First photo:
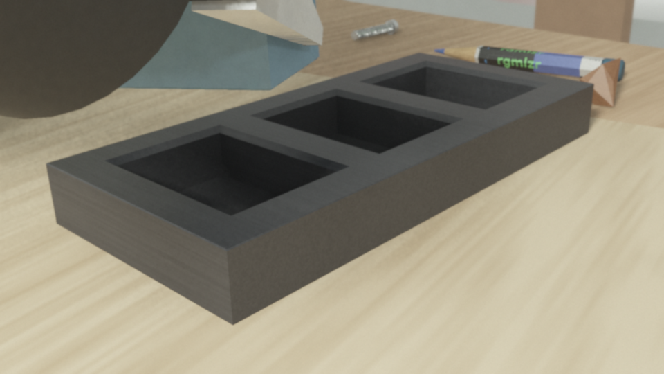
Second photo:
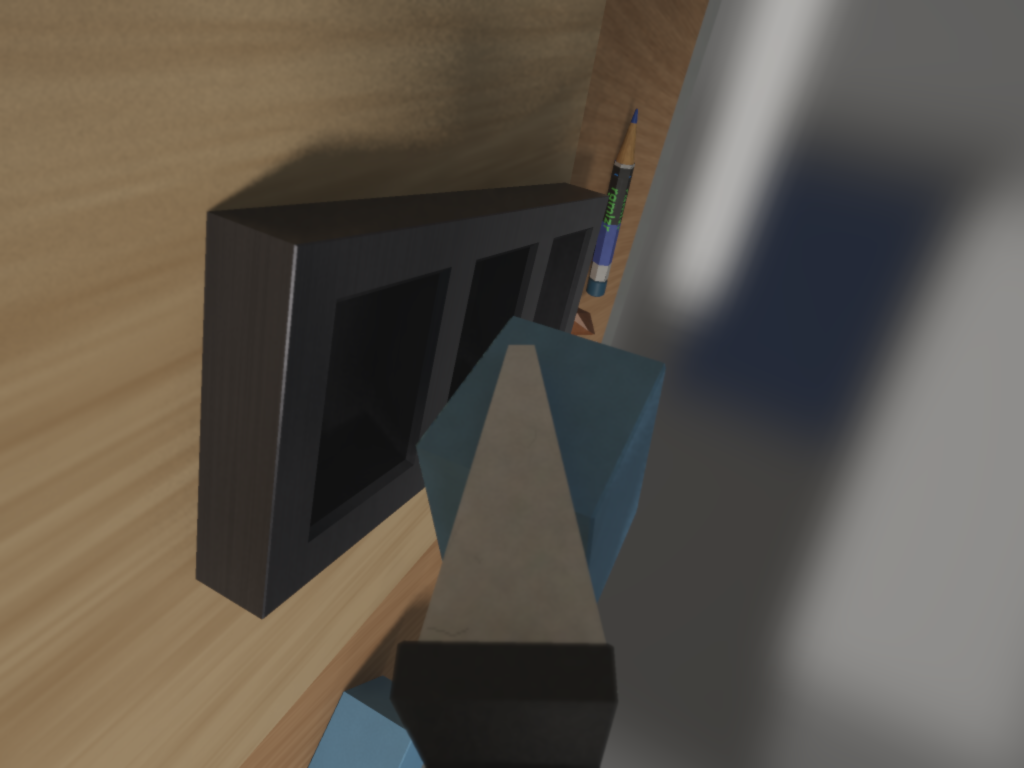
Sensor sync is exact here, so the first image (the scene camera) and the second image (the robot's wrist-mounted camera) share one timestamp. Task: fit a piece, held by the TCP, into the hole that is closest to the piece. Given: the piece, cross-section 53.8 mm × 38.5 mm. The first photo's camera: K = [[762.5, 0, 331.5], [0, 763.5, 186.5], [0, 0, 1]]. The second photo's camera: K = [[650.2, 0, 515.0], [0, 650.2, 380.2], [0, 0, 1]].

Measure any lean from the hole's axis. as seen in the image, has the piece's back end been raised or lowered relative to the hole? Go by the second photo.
it's been raised.
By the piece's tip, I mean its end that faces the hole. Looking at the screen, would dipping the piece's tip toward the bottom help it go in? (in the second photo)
No
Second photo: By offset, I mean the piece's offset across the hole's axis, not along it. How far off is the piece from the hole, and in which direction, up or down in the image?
3 mm down
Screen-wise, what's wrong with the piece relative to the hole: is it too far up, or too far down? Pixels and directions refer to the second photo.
It's too far down on the screen.
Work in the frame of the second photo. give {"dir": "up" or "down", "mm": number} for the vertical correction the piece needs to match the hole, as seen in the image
{"dir": "up", "mm": 3}
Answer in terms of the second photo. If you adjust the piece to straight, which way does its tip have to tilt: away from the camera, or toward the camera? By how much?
Toward the camera, 2 degrees
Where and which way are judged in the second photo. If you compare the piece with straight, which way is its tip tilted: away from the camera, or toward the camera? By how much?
Away from the camera, 2 degrees
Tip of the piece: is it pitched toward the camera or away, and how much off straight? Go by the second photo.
Away, 2°
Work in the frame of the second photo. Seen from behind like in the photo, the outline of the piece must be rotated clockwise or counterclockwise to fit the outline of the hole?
clockwise
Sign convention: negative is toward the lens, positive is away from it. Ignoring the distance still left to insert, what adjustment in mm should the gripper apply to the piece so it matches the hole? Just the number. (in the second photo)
3
